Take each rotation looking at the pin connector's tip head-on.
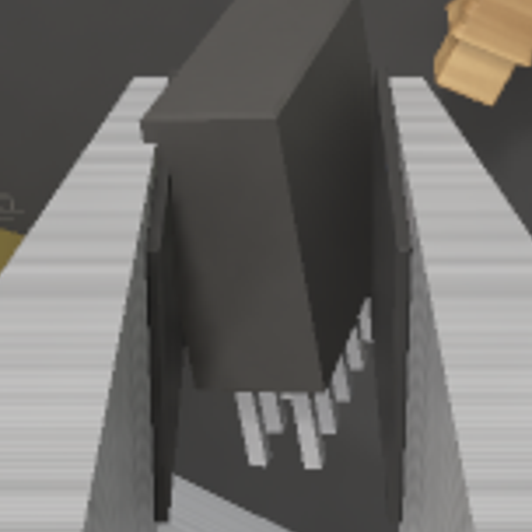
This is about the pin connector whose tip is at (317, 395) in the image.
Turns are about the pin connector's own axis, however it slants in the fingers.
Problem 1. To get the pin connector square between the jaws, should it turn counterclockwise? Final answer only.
no

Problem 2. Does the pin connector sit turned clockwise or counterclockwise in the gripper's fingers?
counterclockwise
